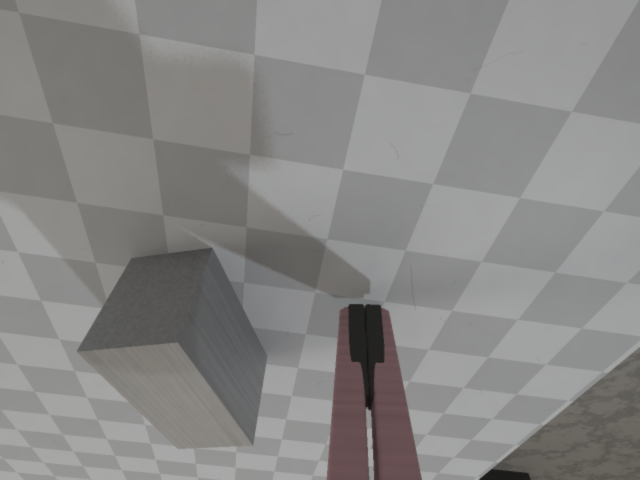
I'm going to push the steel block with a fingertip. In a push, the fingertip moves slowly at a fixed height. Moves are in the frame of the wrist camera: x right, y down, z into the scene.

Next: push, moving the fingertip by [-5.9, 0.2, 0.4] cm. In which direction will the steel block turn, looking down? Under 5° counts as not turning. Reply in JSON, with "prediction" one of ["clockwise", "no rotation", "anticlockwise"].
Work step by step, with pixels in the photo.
The push goes from [363, 312] to [186, 315].
In the photo, it goes mostly left.
The center of mass is at [194, 354]. Projected to the push's height, it's at [202, 328].
The push's line passes above the center of mass.
Pushing left, above the center of mass, turns it counterclockwise.
Answer: {"prediction": "anticlockwise"}
